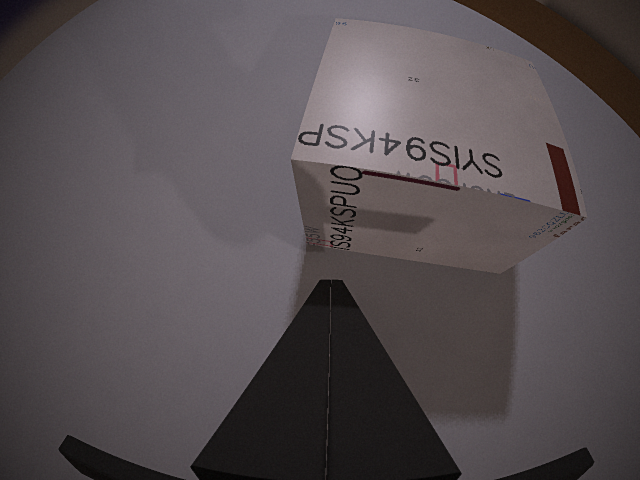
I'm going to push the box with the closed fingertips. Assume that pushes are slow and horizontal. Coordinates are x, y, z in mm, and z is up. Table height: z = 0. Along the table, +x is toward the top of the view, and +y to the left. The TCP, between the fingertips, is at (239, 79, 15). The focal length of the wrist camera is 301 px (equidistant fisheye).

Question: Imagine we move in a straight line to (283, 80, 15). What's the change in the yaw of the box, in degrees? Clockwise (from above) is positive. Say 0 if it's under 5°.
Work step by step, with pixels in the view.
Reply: The push goes from (331, 283) to (327, 199).
In the view, it goes mostly up.
The center of mass is at (430, 143). Projected to the push's height, it's at (420, 167).
The push's line passes left of the center of mass.
Pushing up, left of the center of mass, turns it clockwise.
Answer: 13

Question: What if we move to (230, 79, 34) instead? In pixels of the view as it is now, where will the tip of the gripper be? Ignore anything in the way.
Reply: (331, 293)

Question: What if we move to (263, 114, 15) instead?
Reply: (259, 235)

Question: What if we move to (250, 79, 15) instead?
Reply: (330, 259)

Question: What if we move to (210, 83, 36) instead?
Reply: (322, 345)
